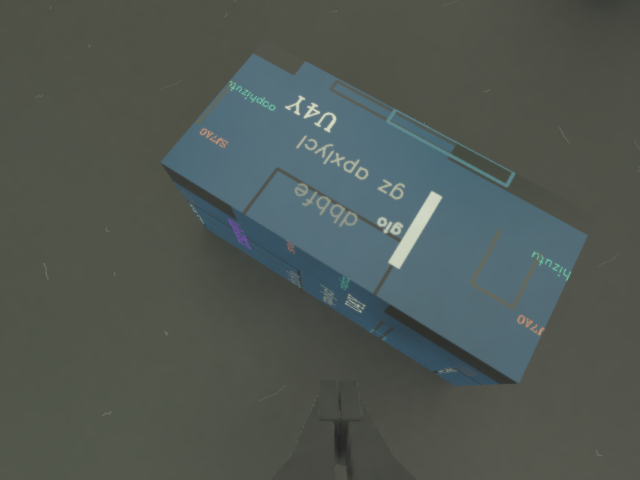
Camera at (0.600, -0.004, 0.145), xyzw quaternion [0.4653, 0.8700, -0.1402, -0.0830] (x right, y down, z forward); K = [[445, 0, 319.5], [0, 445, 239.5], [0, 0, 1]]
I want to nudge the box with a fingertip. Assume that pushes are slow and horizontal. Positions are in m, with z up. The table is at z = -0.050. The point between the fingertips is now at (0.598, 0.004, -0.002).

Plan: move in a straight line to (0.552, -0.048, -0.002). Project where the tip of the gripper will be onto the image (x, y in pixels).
(286, 203)

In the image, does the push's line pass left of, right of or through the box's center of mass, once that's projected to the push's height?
Left of it

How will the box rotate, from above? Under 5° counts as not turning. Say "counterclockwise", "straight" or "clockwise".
clockwise

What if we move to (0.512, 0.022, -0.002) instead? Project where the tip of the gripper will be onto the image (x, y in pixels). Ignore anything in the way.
(509, 217)

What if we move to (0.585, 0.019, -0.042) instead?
(381, 391)

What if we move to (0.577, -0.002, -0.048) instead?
(347, 346)

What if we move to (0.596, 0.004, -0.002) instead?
(340, 396)

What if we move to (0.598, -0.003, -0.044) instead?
(317, 389)

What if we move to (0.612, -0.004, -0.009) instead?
(291, 426)
